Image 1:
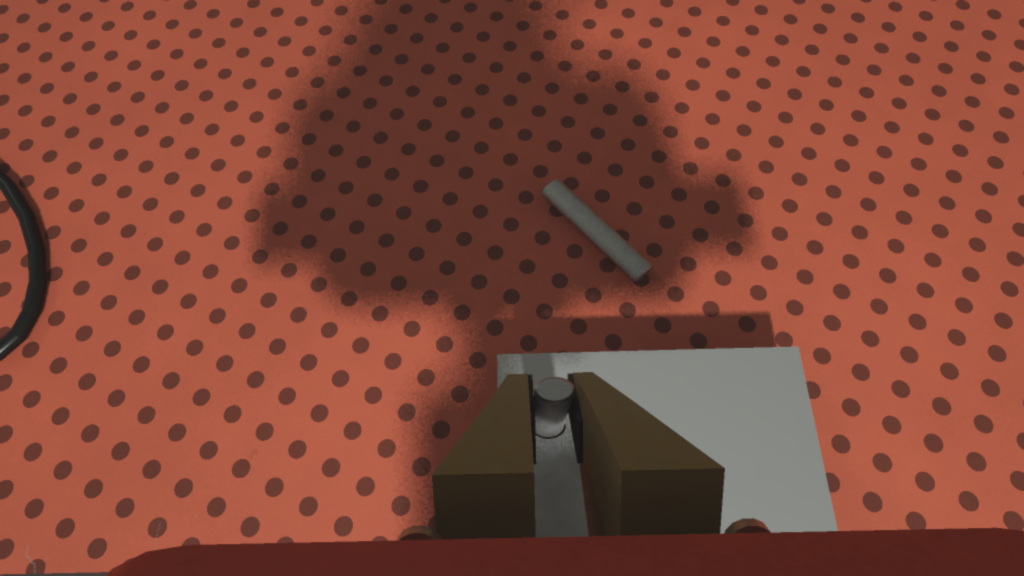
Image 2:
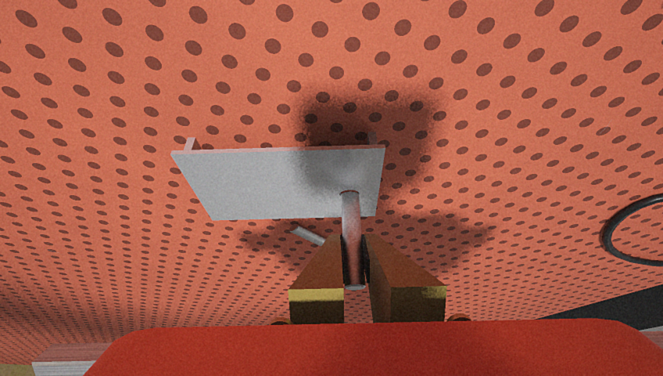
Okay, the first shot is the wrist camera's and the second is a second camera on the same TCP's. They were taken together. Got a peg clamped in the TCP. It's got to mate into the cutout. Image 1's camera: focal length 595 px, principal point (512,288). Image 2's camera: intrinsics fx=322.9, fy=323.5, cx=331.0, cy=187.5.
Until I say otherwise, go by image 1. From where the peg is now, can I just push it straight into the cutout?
Yes. It's lined up and straight, so push it straight in.
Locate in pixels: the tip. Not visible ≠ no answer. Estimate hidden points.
(547,427)
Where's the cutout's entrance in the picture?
(548,426)
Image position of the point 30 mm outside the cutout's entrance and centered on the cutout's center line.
(553,400)
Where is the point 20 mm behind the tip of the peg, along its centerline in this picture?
(550,411)
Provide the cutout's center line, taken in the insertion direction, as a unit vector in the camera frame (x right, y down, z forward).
[0.02, 0.39, 0.92]
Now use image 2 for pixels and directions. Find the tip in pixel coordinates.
(349,194)
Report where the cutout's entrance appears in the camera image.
(349,194)
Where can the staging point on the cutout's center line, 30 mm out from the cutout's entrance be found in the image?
(353,259)
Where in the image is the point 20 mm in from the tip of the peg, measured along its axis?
(352,236)
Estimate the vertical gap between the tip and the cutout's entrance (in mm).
0
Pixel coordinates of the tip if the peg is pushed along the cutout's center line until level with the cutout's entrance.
(349,193)
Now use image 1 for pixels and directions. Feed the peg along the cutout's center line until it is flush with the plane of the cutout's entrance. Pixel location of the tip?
(547,427)
